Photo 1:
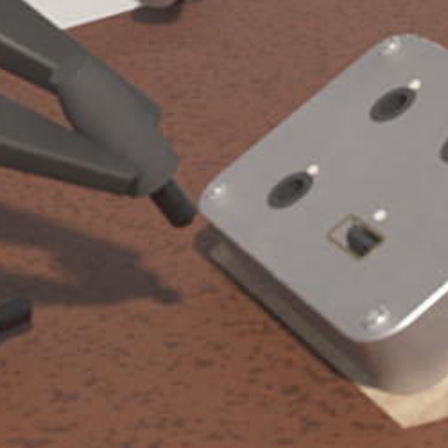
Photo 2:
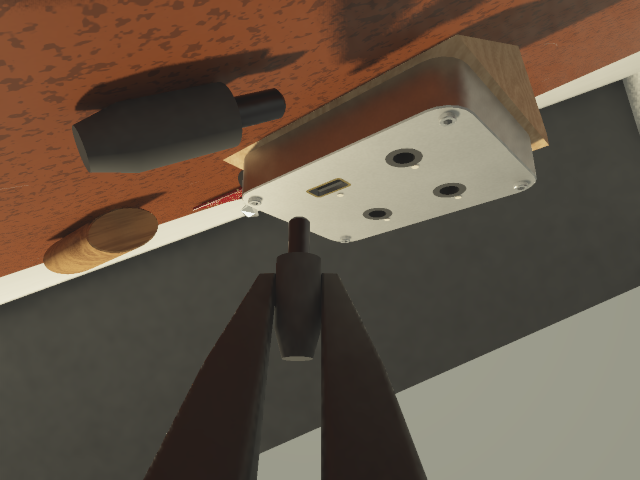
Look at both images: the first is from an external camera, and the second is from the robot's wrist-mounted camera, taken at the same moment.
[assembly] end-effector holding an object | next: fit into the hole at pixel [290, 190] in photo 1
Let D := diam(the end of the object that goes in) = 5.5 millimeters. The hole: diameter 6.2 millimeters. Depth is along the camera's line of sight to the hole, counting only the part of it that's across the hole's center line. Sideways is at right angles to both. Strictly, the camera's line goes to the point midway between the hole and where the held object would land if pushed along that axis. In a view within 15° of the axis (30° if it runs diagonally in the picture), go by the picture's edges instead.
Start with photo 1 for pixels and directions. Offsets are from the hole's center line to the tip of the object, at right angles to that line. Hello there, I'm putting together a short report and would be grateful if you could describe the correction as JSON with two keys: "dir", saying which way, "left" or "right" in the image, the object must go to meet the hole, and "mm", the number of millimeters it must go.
{"dir": "right", "mm": 18.7}

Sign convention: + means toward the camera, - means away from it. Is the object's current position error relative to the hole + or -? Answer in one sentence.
The error is +.

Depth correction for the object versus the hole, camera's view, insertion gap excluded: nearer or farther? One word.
farther
